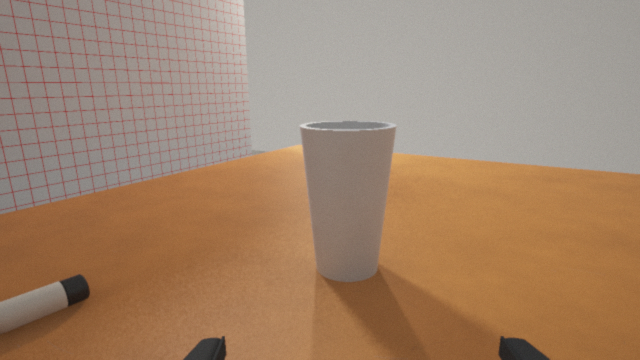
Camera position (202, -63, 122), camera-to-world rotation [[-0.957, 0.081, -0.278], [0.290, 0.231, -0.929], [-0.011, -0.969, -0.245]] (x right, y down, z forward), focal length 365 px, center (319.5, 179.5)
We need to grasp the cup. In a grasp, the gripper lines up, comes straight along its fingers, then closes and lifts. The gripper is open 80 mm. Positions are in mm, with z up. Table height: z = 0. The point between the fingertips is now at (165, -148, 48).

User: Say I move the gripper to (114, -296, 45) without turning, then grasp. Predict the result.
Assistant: It's held firmly, and lifts cleanly.

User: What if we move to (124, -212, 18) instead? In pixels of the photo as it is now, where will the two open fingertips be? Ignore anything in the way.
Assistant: (305, 297) and (463, 297)

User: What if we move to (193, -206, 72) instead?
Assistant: (141, 215) and (338, 214)

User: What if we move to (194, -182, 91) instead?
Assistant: (119, 186) and (361, 184)
